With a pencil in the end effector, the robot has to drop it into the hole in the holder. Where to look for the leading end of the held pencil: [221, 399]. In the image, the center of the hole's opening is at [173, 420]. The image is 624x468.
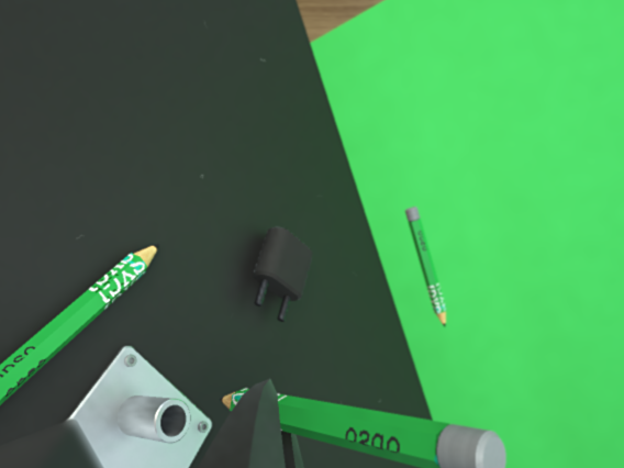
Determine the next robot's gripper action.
Tilt the pencil's tail end 4 degrees up in the image and 8 degrees away from the camera, pivoting on its leading end. Move the pencil 10 mm down in the image and 6 mm toward the camera. Then slide it straight in.
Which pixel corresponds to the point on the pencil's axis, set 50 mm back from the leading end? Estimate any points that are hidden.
[308, 418]
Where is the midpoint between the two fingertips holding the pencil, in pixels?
[276, 407]
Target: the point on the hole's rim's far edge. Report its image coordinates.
[186, 421]
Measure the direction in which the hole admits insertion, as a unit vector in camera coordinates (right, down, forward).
[-0.73, 0.14, 0.67]
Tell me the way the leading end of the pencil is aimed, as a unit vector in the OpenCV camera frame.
[-0.61, 0.11, 0.78]
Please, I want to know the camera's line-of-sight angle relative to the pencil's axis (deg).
31 degrees
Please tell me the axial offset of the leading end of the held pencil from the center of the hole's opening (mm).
19 mm
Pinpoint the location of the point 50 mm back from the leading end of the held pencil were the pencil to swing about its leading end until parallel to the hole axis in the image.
[326, 407]
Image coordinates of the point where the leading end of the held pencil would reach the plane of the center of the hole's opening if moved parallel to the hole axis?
[190, 396]
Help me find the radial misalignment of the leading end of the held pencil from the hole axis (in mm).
11 mm
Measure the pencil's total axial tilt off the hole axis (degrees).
10 degrees
